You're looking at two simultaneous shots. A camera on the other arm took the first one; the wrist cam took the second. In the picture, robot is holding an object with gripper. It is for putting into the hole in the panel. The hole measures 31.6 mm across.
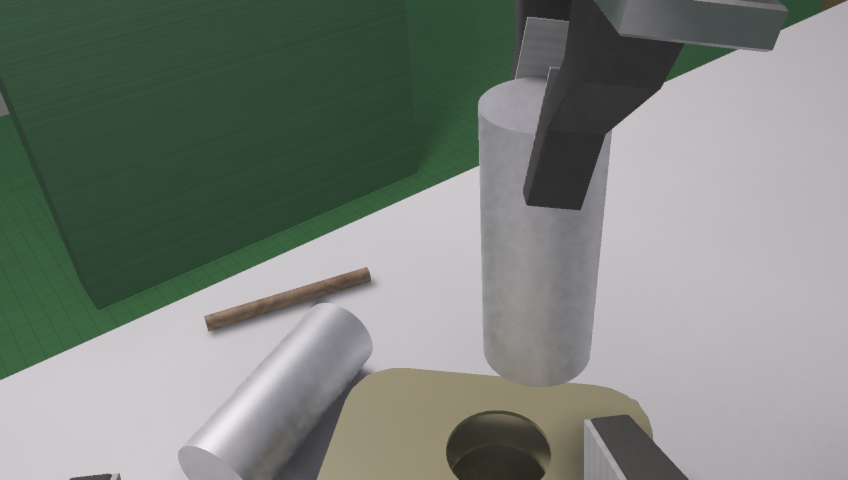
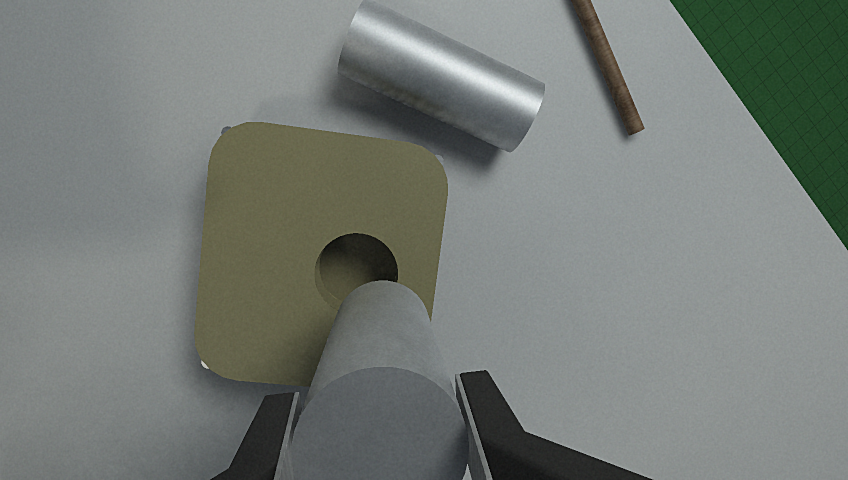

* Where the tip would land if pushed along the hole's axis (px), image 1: (533, 426)
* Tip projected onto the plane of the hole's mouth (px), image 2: (381, 302)
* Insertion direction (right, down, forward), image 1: [0.06, 0.82, 0.57]
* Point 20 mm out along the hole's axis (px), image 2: (354, 285)
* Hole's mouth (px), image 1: (498, 450)
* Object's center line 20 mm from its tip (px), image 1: (538, 293)
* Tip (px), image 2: (382, 327)
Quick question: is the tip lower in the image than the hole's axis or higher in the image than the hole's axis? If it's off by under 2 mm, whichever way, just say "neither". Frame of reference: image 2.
Lower
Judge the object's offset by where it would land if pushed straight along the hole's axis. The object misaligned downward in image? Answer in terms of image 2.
Yes
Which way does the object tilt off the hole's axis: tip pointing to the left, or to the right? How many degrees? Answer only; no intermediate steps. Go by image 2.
1° right
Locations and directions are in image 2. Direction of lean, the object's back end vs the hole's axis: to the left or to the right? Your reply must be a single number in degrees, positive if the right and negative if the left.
-1
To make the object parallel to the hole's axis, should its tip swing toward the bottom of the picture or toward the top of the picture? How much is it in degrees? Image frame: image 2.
0°
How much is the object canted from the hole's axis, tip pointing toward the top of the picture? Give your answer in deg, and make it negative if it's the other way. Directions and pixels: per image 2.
0
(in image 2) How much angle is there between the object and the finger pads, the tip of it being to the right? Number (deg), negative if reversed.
1
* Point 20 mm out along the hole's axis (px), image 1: (498, 404)
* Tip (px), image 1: (536, 347)
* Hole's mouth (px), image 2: (356, 274)
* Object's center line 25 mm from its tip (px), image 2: (382, 353)
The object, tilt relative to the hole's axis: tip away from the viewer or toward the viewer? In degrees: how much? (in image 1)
1° away
